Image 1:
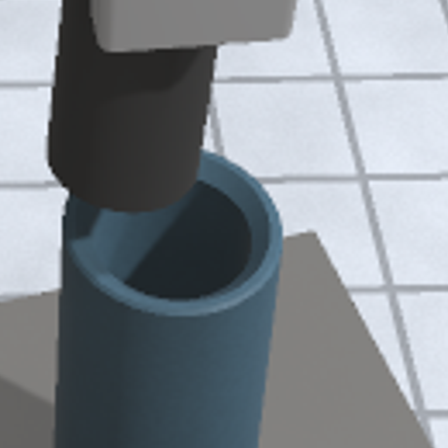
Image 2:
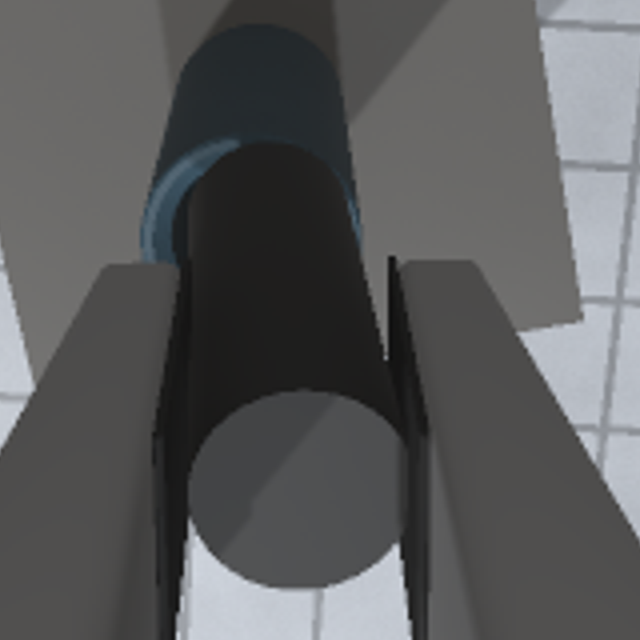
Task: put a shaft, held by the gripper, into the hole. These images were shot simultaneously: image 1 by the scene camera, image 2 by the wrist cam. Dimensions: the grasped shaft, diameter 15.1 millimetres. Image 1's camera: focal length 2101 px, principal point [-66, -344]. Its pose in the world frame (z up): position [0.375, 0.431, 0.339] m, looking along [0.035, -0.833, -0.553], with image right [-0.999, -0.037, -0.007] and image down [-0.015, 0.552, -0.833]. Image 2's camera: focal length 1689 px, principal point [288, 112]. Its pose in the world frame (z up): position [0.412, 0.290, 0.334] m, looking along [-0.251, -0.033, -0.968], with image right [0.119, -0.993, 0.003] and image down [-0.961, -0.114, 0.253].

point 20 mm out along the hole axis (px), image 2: [246, 316]
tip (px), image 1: [122, 156]
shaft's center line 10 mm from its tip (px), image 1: [132, 78]
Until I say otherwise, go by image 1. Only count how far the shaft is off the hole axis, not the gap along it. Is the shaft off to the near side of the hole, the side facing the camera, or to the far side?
far
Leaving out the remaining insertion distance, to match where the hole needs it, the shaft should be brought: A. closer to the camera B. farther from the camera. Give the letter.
A
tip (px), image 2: [268, 217]
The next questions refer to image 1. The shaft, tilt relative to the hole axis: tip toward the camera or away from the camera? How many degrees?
toward, 4°
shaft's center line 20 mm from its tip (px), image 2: [279, 308]
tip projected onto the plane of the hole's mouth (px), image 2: [269, 192]
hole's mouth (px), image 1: [172, 223]
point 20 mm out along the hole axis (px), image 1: [184, 77]
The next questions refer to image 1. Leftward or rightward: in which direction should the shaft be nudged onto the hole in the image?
Rightward
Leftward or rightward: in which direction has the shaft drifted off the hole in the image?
Leftward
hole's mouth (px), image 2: [251, 241]
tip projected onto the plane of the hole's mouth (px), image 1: [119, 212]
